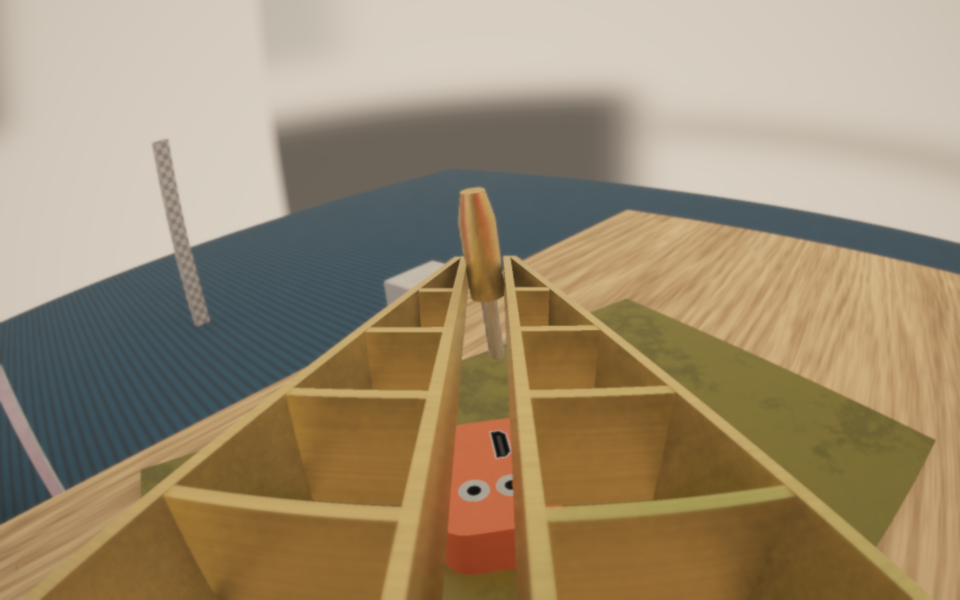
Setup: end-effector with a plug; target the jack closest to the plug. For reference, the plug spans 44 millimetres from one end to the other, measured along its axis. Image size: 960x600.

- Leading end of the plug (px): (497, 357)
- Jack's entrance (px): (511, 485)
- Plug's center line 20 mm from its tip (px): (486, 287)
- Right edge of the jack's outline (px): (519, 484)
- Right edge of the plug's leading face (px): (502, 356)
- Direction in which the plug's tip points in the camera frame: [0.14, 0.89, 0.43]
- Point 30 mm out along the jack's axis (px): (507, 409)
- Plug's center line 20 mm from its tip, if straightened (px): (492, 285)
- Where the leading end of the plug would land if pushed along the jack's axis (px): (506, 492)

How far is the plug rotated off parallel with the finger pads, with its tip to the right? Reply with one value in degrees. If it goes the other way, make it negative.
7

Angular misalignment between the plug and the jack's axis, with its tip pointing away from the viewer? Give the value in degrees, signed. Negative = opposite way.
2

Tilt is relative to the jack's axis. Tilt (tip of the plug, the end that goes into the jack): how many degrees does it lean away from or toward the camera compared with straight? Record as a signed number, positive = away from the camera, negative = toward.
2°

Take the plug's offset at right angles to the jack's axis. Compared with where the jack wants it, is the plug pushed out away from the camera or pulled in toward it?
Pulled in

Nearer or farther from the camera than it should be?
nearer

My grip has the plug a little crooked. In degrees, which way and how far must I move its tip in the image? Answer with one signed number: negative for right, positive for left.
4°
